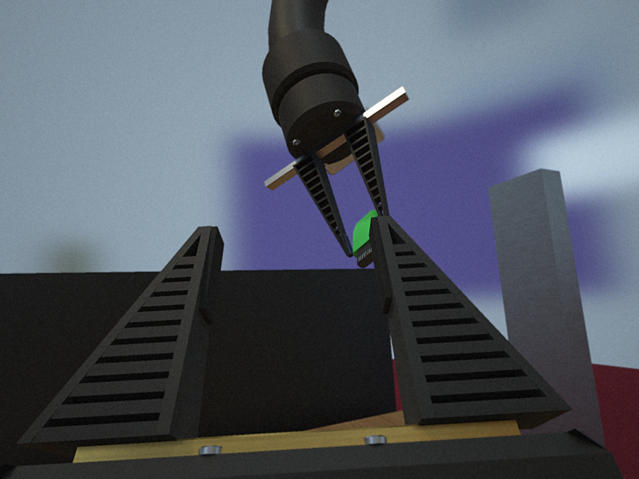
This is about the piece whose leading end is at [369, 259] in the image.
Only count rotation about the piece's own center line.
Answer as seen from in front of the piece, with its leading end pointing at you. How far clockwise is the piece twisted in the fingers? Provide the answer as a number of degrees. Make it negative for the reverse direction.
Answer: -17
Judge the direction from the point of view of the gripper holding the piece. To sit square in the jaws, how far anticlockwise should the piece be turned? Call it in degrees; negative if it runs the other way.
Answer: 17
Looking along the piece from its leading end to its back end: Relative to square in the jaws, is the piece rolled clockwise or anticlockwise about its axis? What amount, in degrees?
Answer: 17 deg anticlockwise
